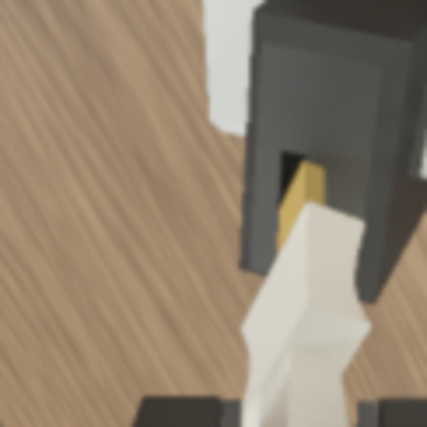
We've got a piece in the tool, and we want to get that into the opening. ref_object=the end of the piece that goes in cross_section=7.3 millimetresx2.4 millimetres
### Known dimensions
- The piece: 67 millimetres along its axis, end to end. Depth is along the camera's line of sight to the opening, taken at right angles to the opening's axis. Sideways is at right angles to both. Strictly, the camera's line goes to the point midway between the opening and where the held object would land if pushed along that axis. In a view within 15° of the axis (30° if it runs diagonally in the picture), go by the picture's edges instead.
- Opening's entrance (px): (291,183)
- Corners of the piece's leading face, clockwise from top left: (304,159), (322,166), (297,215), (279,208)
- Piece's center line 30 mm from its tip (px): (300,345)
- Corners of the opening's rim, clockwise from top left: (282,150), (306,156), (301,214), (277,208)
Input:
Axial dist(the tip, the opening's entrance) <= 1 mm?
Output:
Yes
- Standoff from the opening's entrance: 0.8 mm
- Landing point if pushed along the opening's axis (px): (303,184)
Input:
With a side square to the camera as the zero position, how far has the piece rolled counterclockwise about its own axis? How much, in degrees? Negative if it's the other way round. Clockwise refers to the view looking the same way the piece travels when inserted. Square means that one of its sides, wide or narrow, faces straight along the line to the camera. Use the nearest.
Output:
-24
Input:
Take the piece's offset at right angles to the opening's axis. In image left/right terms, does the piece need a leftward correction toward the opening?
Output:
Yes
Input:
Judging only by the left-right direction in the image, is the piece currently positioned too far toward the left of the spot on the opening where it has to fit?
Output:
No
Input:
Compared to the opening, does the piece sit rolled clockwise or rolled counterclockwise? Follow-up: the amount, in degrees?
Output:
Clockwise, 20°
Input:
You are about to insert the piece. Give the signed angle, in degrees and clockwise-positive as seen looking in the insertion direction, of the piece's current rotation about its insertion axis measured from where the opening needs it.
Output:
+20°
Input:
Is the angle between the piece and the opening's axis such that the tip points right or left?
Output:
Left
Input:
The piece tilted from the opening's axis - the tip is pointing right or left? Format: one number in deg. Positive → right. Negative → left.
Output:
-18
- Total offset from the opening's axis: 1.5 mm
